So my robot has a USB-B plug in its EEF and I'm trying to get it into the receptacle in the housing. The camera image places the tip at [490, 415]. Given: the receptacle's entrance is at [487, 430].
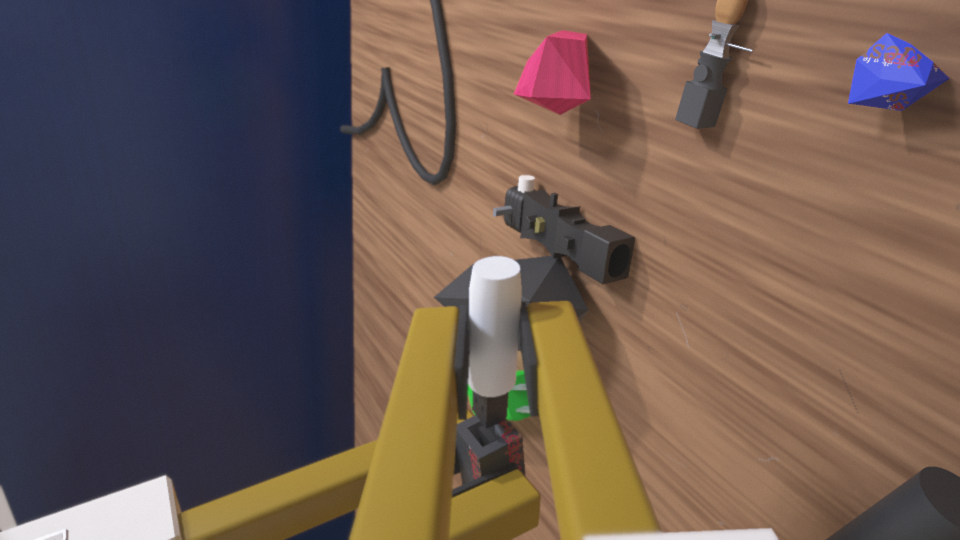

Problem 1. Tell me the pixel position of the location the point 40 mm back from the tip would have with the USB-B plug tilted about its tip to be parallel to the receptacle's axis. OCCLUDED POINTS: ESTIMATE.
[477, 293]

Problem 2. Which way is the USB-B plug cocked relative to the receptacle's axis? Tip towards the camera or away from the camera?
Away

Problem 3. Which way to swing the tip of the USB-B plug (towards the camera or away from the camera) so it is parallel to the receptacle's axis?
Towards

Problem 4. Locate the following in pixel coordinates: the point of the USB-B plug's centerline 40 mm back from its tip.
[495, 294]

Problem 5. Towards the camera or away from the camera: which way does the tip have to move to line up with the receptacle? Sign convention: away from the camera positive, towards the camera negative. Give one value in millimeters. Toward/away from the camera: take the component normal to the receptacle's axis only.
-2.3

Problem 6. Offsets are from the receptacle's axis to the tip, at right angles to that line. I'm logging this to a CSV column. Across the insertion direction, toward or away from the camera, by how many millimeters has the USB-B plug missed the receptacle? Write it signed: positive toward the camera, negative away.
-2.3

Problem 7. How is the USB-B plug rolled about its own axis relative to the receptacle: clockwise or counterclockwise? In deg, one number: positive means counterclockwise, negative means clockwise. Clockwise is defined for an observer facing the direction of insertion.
-2

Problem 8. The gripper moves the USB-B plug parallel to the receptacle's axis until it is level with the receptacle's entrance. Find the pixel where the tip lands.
[491, 424]

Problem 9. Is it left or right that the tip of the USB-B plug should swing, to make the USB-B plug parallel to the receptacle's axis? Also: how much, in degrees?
Right, 6°

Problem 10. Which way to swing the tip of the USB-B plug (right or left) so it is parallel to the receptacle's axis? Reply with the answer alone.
Right

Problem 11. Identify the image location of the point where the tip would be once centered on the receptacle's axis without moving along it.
[486, 422]

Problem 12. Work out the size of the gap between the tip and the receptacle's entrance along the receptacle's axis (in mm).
3.3 mm
